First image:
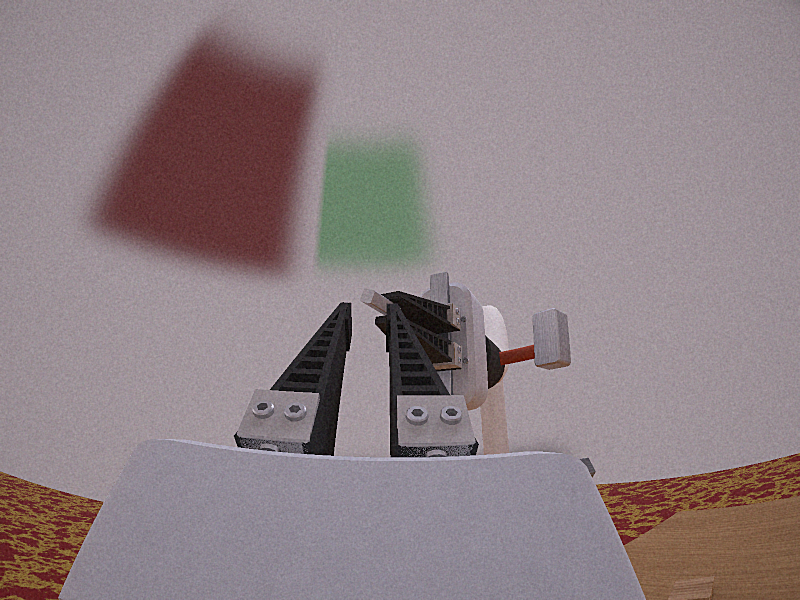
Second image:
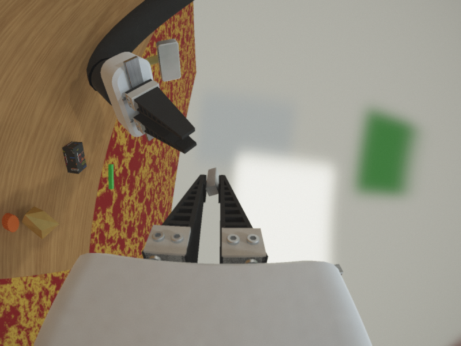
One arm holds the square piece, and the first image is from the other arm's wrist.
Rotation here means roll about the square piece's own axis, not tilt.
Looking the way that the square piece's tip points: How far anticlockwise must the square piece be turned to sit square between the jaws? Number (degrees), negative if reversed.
-20
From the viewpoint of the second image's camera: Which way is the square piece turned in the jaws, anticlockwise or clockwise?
anticlockwise
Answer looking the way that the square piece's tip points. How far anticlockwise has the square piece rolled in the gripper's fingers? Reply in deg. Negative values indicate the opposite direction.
20
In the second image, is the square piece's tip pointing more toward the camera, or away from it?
away
